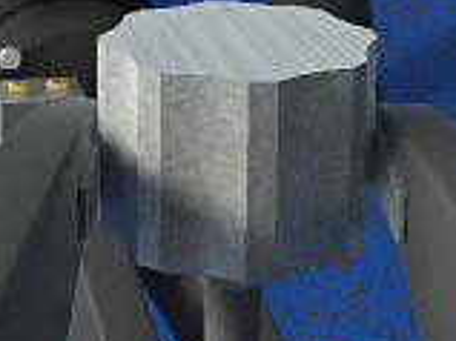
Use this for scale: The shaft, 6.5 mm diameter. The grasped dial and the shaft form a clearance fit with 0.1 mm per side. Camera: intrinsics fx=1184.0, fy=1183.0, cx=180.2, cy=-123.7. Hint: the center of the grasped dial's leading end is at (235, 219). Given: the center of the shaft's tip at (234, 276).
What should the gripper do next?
Move the grasped dial 1.3 mm to the far side. Then push it straight on.
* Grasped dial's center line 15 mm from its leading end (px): (237, 91)
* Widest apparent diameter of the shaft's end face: 56 px
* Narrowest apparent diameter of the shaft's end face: 27 px
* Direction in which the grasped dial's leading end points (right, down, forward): [-0.01, 0.99, 0.15]
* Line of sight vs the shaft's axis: 62.5°

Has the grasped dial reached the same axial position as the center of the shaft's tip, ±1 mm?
No
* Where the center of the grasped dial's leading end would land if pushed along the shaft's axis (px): (234, 282)
